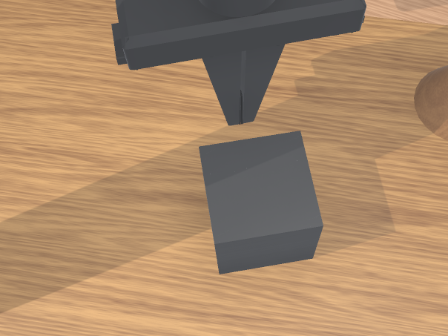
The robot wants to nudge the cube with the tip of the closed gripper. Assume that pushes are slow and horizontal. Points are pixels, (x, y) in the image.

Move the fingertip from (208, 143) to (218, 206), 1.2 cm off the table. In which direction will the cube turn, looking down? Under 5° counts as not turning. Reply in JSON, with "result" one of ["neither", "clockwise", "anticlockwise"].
{"result": "anticlockwise"}
